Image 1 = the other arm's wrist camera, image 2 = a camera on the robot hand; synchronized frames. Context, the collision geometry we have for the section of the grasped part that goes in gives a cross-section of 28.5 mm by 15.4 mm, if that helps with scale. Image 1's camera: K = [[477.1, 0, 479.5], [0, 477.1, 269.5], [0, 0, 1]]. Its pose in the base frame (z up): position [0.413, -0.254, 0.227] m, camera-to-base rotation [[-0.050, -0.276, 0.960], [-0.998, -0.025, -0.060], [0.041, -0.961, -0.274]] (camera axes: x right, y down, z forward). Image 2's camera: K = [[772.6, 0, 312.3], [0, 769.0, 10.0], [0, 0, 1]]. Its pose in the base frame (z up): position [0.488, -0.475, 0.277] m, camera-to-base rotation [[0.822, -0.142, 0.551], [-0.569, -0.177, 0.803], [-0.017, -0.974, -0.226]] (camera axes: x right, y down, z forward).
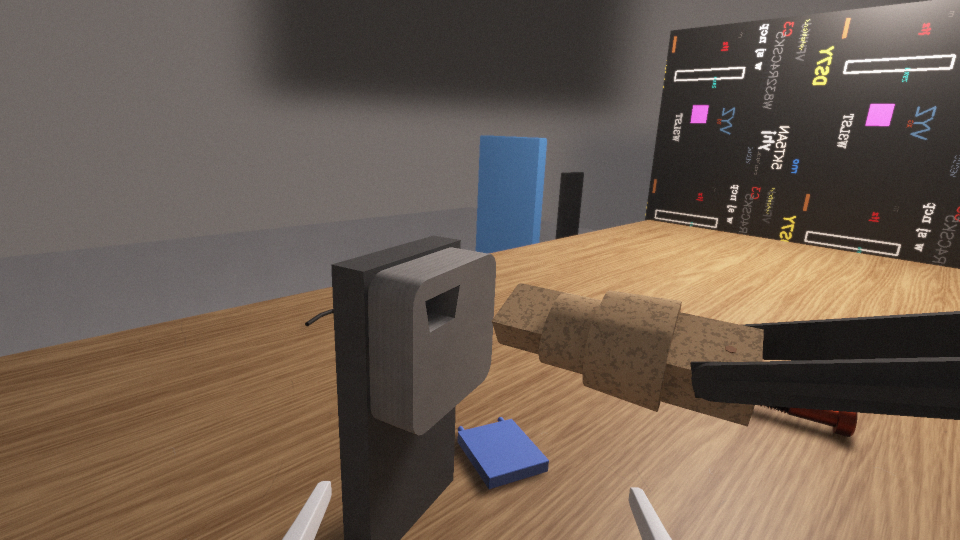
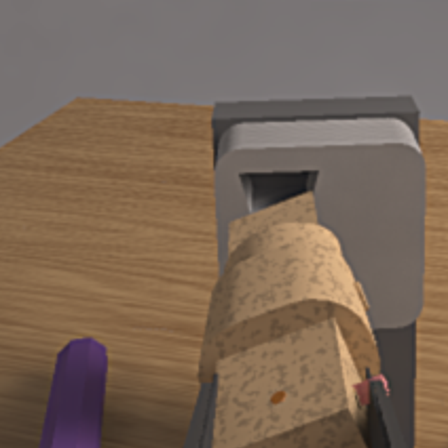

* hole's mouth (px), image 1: (443, 308)
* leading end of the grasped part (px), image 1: (506, 314)
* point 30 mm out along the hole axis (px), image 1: (499, 322)
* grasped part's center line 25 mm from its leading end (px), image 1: (561, 328)
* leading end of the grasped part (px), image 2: (279, 225)
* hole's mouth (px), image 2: (279, 192)
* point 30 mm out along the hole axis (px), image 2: (280, 233)
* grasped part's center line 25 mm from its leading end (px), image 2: (282, 269)
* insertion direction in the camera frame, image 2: [-0.05, -0.23, 0.97]
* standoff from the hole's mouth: 33.0 mm
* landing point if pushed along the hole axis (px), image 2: (278, 180)
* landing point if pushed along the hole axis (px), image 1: (443, 300)
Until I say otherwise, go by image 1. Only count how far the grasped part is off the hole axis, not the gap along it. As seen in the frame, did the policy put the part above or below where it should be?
Above
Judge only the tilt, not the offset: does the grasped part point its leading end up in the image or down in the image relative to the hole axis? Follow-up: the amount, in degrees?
1° up
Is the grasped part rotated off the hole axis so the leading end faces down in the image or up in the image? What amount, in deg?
1° up
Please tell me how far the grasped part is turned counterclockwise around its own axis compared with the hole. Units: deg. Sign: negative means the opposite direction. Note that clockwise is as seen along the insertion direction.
20
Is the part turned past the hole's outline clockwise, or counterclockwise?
counterclockwise
